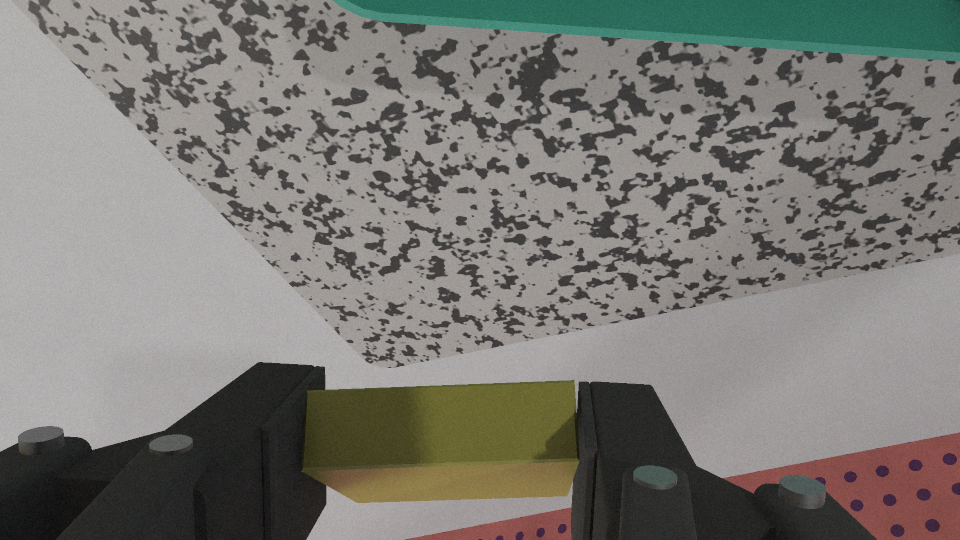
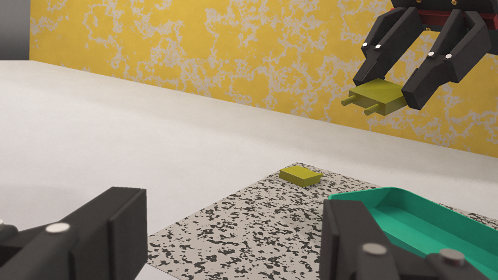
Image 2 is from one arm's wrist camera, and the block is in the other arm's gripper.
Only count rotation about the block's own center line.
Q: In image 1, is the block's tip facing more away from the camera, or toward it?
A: away
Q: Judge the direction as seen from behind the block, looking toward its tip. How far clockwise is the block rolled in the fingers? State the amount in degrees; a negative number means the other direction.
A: -6
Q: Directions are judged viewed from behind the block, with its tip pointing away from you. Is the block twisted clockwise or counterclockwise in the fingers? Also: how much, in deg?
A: 6° counterclockwise
